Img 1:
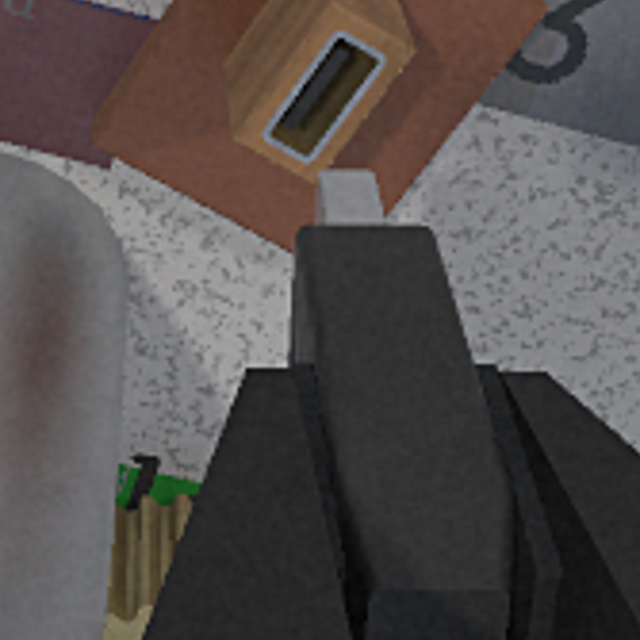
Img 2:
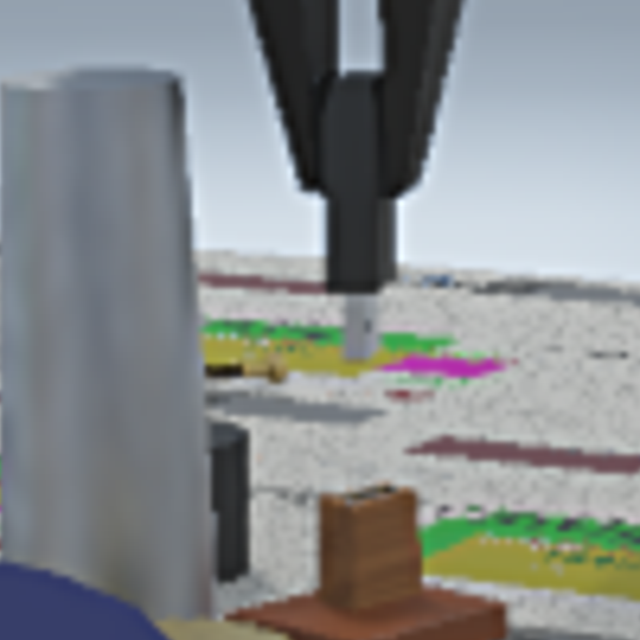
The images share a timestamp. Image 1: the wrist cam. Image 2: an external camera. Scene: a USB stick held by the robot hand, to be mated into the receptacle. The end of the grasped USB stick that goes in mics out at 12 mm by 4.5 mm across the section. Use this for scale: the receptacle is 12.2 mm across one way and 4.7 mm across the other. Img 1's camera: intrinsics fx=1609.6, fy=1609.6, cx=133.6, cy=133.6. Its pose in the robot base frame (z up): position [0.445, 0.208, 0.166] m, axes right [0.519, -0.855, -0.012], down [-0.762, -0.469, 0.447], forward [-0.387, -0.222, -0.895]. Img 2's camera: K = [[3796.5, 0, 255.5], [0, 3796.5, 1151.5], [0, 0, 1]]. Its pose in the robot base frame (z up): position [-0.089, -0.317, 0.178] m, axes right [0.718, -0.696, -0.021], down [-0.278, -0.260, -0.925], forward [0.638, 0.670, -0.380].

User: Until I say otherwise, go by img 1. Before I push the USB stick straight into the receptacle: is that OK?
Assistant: Not yet. Roll the USB stick 31.1 degrees clockwise, as seen from its back end. Shift the USB stick 0.001 m to the right. Then push it straight in.
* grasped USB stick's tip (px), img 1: [341, 234]
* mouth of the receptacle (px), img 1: [323, 98]
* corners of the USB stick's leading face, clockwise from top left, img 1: [317, 169], [373, 170], [364, 297], [310, 296]
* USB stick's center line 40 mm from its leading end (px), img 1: [410, 571]
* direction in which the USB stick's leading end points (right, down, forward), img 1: [0.01, -0.45, 0.89]
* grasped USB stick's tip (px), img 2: [362, 354]
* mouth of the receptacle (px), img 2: [368, 493]
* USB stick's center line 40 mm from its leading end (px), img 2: [359, 124]
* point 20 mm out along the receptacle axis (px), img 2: [367, 383]
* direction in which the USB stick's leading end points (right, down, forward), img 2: [0.02, 0.92, 0.38]
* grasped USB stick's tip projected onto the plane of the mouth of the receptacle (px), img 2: [363, 494]
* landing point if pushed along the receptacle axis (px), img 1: [314, 102]

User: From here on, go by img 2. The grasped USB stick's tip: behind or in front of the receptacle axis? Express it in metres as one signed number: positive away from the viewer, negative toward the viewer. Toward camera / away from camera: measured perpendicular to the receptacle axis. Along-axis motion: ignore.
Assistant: 0.000
